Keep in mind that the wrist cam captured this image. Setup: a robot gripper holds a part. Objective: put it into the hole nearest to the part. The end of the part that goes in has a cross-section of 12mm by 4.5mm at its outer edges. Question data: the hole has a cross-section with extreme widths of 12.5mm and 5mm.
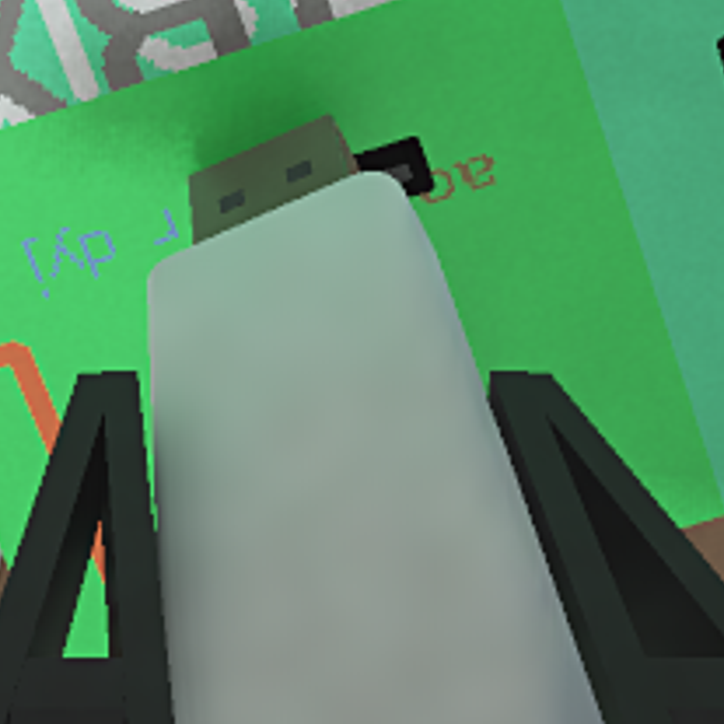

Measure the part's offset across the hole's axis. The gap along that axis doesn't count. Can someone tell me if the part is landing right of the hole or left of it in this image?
It's landing left of it.

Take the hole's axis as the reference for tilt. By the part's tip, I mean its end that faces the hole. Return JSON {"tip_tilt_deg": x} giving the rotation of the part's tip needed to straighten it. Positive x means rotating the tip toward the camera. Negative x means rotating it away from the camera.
{"tip_tilt_deg": 6}

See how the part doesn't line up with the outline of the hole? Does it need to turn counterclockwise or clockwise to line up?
clockwise

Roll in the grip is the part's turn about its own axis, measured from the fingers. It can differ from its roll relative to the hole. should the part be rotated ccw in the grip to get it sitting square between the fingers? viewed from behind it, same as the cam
no

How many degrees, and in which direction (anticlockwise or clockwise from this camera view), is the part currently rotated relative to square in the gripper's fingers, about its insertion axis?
28°, anticlockwise

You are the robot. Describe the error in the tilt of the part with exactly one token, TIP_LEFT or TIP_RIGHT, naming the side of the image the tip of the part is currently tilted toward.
TIP_RIGHT

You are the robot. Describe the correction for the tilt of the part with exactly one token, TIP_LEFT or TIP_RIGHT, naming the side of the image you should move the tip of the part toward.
TIP_LEFT

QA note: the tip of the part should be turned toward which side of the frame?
Left

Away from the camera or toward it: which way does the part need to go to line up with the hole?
away
